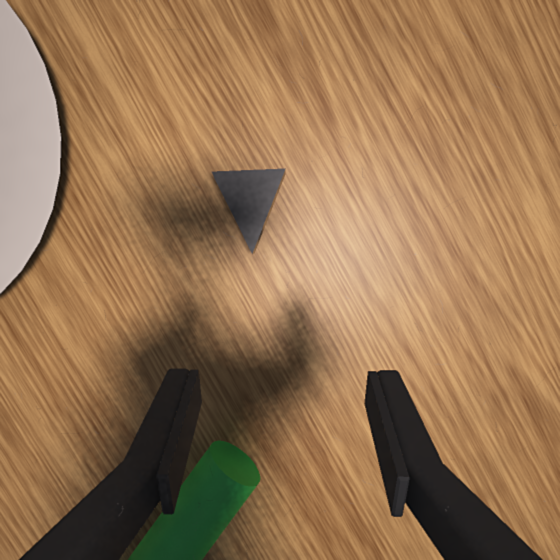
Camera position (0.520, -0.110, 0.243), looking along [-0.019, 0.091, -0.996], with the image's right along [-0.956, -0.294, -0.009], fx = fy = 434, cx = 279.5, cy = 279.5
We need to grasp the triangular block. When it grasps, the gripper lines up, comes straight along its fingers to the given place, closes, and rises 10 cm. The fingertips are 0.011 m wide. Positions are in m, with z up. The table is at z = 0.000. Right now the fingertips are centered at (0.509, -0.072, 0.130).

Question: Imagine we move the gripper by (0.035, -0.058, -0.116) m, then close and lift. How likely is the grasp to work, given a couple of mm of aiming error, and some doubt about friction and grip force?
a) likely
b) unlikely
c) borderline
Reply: a

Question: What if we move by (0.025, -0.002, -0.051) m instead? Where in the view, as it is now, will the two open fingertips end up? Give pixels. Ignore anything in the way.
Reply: (166, 317) and (280, 318)

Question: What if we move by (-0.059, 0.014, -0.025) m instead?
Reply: (374, 451) and (508, 452)

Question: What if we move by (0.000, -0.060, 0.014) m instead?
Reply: (263, 154) and (462, 155)

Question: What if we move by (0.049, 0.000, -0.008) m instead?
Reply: (40, 326) and (195, 327)

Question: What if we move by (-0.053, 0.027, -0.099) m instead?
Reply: (324, 400) and (412, 400)

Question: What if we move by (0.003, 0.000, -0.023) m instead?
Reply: (205, 359) and (343, 360)

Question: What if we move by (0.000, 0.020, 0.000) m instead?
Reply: (179, 455) and (342, 456)
